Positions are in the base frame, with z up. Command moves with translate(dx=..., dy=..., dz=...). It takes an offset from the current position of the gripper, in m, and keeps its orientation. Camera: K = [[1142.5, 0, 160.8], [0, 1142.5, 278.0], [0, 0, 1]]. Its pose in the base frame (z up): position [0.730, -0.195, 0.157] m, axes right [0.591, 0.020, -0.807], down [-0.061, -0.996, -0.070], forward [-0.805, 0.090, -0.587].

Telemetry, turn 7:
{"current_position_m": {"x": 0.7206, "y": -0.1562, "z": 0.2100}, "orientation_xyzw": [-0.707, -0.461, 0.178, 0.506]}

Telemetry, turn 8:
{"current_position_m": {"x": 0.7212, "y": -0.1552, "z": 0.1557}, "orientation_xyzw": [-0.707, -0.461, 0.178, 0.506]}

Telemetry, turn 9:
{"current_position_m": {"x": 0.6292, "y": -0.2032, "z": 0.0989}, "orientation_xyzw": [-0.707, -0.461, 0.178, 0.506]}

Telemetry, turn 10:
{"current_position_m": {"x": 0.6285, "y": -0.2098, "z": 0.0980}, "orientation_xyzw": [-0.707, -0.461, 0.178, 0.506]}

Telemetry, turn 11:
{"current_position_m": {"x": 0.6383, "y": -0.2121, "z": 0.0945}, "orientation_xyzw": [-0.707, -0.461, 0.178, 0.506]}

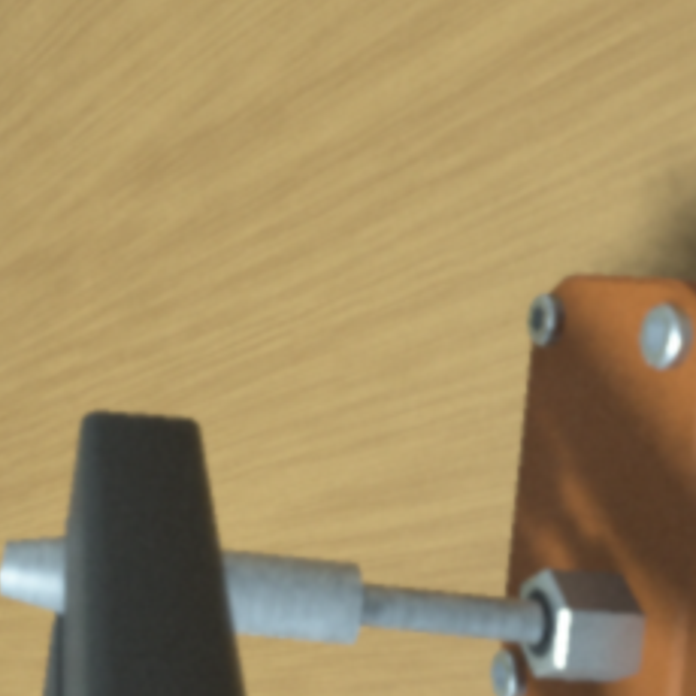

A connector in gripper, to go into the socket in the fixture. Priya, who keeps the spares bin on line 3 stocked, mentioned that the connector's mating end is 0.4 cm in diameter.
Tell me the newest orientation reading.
[-0.707, -0.461, 0.178, 0.506]

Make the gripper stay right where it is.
translate(dx=0.0000, dy=0.0000, dz=0.0000)

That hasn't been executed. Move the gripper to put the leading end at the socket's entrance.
translate(dx=-0.0008, dy=-0.0002, dz=-0.0008)
